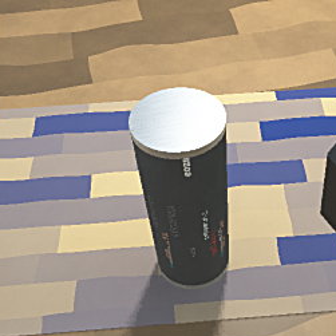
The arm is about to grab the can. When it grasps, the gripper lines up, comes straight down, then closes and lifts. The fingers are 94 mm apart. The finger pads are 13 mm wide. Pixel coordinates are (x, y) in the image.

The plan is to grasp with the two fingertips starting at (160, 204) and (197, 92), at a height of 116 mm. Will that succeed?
Yes.
